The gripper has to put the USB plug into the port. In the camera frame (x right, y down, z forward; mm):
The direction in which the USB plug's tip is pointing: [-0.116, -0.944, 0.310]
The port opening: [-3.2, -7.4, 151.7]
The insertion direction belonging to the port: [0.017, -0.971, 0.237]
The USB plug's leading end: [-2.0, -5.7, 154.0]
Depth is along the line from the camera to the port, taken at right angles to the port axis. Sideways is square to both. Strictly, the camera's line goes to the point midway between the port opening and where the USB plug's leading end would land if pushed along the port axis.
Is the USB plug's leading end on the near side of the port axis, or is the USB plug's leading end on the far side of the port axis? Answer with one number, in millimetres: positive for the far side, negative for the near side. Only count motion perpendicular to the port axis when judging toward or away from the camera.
2.6
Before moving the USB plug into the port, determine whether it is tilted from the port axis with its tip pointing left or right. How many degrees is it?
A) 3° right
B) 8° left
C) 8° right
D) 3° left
B
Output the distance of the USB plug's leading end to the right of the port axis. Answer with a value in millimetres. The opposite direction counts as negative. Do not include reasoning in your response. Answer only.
1.2
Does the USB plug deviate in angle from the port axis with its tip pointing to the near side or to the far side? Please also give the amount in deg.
5° to the far side
